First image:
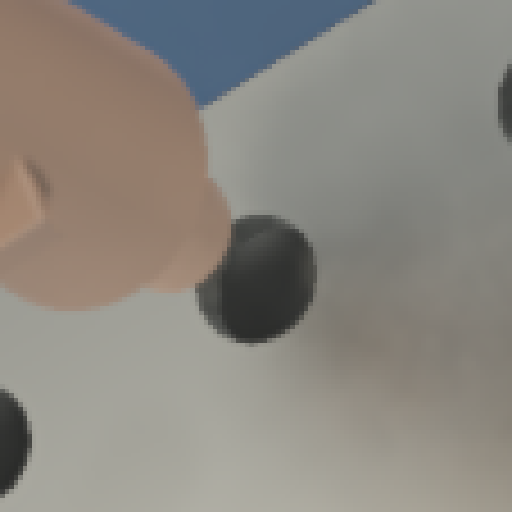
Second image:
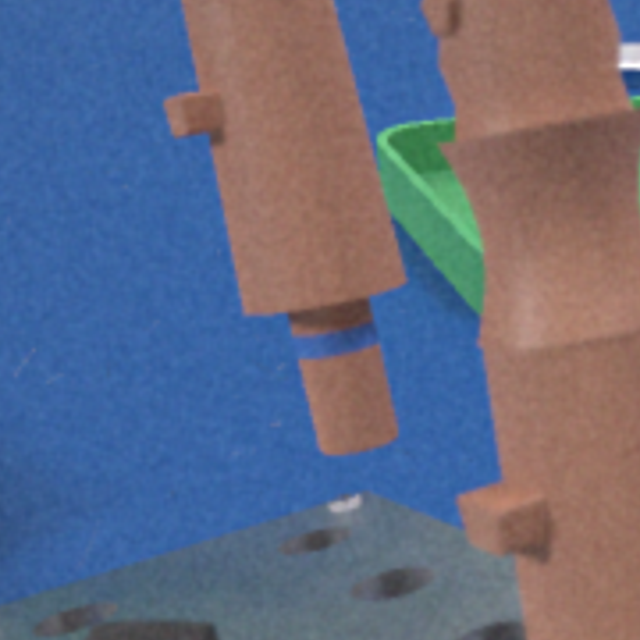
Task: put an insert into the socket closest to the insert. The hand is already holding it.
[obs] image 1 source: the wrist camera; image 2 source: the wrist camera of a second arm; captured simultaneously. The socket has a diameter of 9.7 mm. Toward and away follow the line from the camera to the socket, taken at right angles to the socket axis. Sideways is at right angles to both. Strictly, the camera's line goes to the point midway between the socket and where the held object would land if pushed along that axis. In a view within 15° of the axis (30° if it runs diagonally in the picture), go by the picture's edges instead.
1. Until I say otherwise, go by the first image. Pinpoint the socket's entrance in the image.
[255, 279]
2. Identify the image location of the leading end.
[175, 231]
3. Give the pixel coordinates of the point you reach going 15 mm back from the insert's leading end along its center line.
[88, 178]
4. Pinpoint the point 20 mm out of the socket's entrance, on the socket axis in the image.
[155, 219]
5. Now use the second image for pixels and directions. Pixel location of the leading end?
[360, 443]
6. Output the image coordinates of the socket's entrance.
[393, 583]
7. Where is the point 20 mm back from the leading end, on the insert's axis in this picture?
[317, 258]
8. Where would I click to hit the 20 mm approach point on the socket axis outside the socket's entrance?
[352, 410]
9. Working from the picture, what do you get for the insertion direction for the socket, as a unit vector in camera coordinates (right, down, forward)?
[0.17, 0.94, 0.28]
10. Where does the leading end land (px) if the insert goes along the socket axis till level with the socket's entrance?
[393, 583]
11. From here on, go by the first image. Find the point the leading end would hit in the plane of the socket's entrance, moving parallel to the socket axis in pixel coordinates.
[255, 279]
